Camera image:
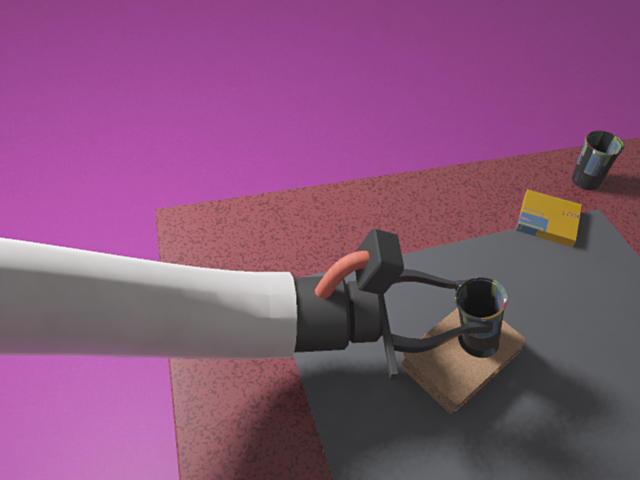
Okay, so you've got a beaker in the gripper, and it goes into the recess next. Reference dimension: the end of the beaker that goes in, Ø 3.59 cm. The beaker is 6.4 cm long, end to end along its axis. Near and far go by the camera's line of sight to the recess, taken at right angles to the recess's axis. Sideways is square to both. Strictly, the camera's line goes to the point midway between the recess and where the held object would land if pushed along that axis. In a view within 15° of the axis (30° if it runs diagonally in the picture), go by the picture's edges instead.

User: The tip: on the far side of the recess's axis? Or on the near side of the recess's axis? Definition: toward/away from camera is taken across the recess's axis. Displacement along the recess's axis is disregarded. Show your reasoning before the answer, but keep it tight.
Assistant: Tip at (481, 334), recess at (478, 340)
Gap along the axis ≈ 4.3 mm
Pushed straight in, it lands at (480, 336)
Its miss has a component of 3.6 px to the far side
Scale that way ≈ 0.84 px/mm
Offset = 3.6 / 0.84 = 4.3 mm
Answer: far side
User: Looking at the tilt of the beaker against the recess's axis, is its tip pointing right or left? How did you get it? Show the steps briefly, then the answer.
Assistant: Tip at (481, 334)
50 mm back along its center line: (480, 305)
If it were straight, that would be at (493, 304)
The difference has a component of 11.5 px left
At about 1.15 px/mm, that's 11.5 / 1.15 = 10.0 mm
Its upper end leans asin(10.0 / 50) = 12° that way, so its tip points right
Answer: right
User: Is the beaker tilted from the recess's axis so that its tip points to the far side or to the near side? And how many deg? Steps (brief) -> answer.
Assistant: Tip at (481, 334)
50 mm back along its center line: (480, 305)
If it were straight, that would be at (493, 304)
The difference has a component of 5.1 px to the near side
At about 0.86 px/mm, that's 5.1 / 0.86 = 5.9 mm
Its upper end leans asin(5.9 / 50) = 7° that way, so its tip points to the far side
Answer: far side, 7°
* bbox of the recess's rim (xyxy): [457, 322, 499, 358]
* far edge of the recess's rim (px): (485, 325)
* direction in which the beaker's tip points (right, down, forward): [0.20, 0.64, 0.74]
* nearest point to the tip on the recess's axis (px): (479, 337)
